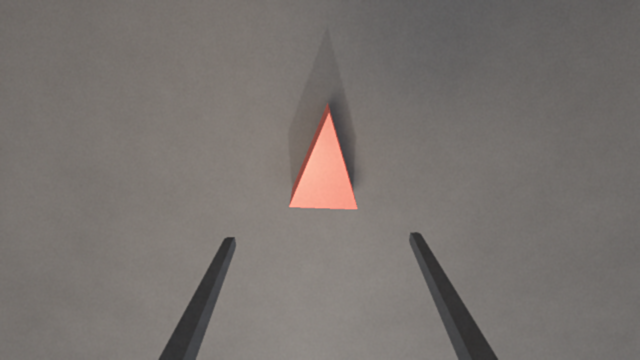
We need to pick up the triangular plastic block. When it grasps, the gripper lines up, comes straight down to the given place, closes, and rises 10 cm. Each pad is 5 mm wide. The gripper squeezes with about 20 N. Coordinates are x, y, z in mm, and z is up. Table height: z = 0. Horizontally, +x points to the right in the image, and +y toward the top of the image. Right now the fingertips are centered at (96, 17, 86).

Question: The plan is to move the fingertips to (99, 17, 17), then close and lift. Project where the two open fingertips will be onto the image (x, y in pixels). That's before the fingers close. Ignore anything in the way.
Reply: (271, 163) and (381, 160)

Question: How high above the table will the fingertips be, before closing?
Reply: 17 mm

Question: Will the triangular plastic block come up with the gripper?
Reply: Yes.

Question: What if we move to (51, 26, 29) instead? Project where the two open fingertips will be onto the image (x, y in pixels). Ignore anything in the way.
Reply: (174, 157) and (295, 154)

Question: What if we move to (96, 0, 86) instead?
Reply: (241, 275) and (403, 271)
